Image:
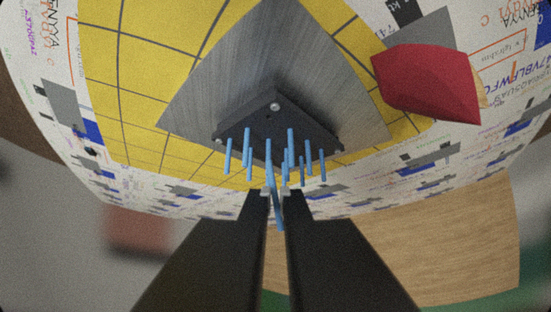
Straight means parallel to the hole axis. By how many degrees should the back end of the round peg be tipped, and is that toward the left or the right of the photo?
10°, toward the left.
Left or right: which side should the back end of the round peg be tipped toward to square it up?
Left
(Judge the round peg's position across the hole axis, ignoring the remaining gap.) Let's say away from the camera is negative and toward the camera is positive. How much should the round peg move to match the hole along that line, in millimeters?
+9.2 mm
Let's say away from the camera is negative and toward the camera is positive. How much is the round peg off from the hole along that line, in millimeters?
-9.2 mm
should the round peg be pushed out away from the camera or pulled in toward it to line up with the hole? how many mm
pulled in toward the camera, 9.2 mm
